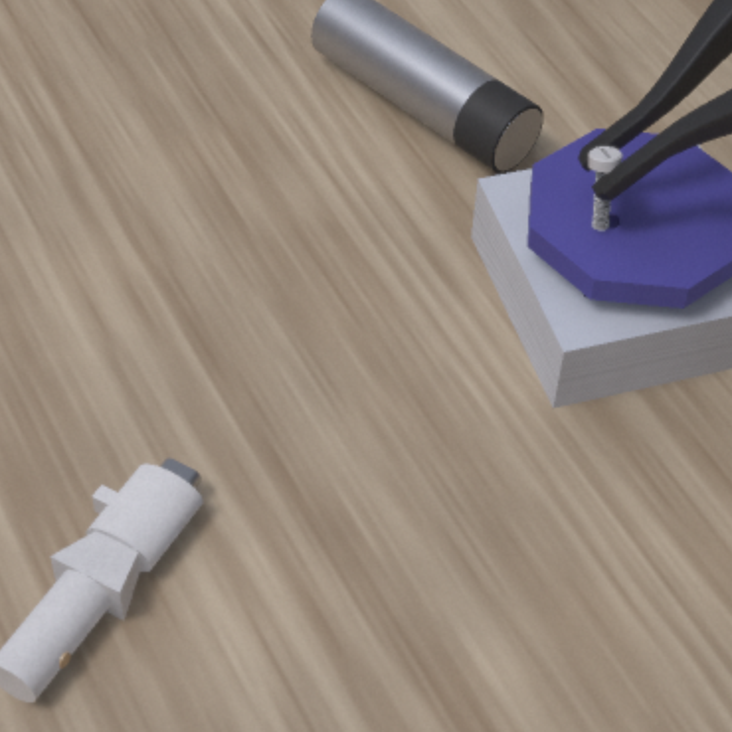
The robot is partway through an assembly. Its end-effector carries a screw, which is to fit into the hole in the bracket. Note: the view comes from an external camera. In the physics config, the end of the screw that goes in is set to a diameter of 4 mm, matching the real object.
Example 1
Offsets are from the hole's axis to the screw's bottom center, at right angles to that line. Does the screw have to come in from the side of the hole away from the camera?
No
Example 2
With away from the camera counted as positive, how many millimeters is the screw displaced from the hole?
-3.3 mm
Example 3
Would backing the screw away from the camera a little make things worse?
No
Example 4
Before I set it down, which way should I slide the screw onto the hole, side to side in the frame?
Right
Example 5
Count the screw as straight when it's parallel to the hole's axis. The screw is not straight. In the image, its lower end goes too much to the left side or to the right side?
right
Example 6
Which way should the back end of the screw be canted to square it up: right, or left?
It should be canted right.
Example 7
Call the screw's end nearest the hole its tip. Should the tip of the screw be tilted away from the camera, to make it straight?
Yes
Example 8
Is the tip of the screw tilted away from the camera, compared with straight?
No
